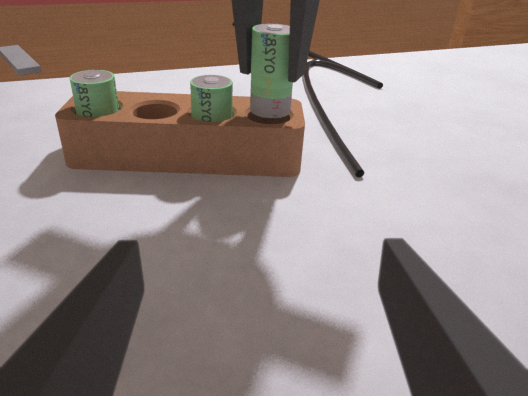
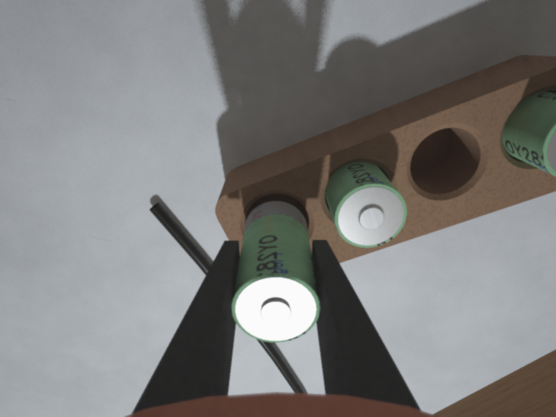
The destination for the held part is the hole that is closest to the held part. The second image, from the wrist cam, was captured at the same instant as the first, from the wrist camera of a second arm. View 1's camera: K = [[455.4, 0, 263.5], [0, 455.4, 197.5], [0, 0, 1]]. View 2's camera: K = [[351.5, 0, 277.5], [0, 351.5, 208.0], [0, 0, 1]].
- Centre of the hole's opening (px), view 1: (268, 113)
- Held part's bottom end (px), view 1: (270, 110)
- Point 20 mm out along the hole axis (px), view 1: (270, 83)
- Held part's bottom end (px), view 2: (275, 228)
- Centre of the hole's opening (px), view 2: (277, 225)
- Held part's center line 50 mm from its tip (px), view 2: (275, 310)
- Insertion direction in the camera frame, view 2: [-0.01, -0.43, 0.90]
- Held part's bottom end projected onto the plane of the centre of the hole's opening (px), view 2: (275, 226)
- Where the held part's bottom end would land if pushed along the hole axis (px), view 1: (270, 113)

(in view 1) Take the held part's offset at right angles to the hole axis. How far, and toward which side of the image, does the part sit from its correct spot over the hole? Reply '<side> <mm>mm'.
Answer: right 1mm

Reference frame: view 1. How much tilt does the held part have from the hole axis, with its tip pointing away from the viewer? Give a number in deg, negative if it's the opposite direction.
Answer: 0
